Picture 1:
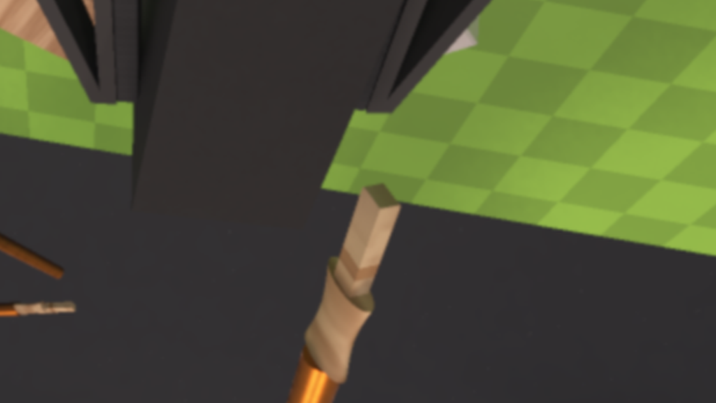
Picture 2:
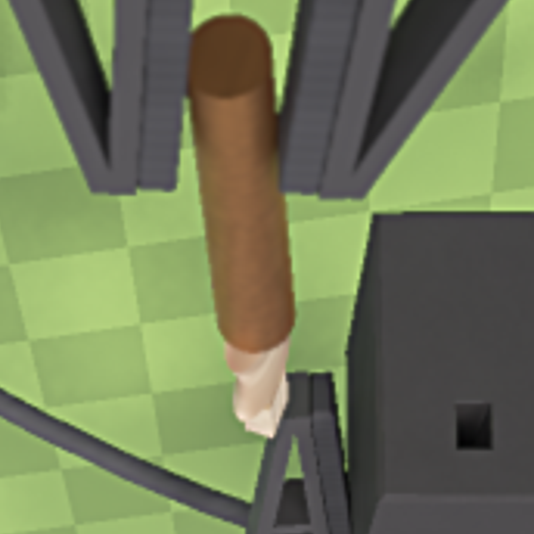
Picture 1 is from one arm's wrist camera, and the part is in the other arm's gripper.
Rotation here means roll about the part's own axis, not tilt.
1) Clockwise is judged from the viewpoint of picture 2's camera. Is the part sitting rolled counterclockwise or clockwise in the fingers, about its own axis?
Clockwise

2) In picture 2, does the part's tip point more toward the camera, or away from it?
Away

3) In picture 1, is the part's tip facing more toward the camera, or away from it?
Toward

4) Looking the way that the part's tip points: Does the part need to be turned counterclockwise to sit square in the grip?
Yes
